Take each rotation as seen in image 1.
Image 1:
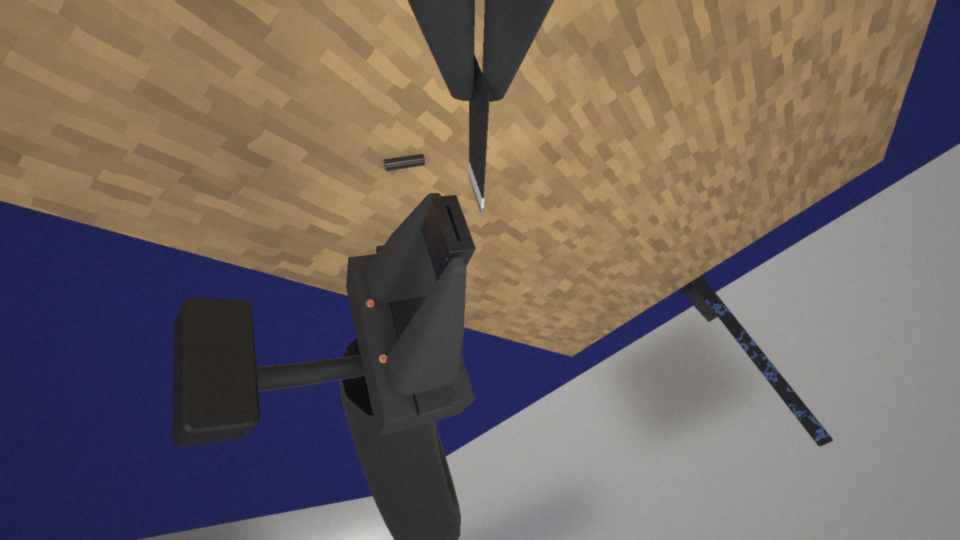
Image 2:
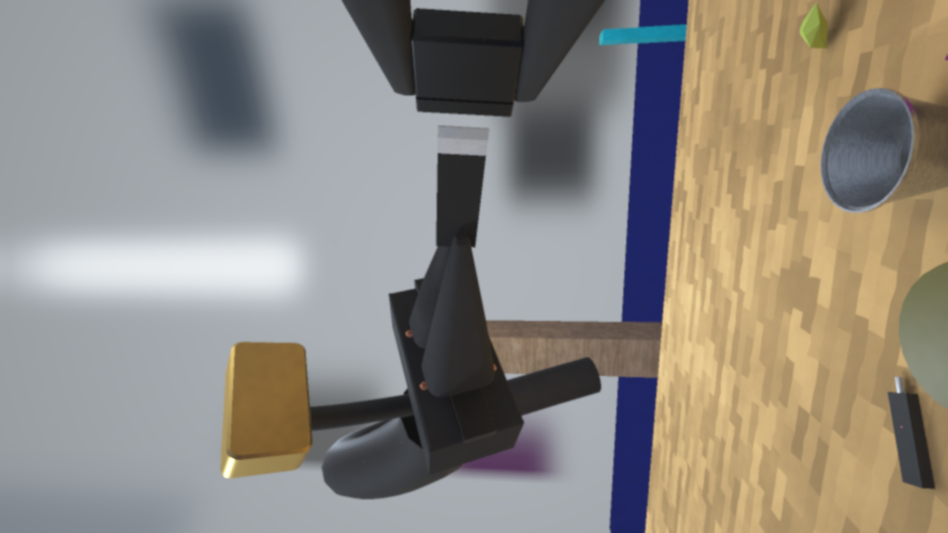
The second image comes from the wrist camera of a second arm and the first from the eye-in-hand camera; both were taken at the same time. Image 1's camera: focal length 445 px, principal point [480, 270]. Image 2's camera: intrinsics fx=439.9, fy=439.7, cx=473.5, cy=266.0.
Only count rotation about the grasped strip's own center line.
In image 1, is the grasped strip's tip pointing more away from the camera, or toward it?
away

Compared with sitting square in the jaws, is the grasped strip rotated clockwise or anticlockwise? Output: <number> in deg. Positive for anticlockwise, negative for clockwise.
17
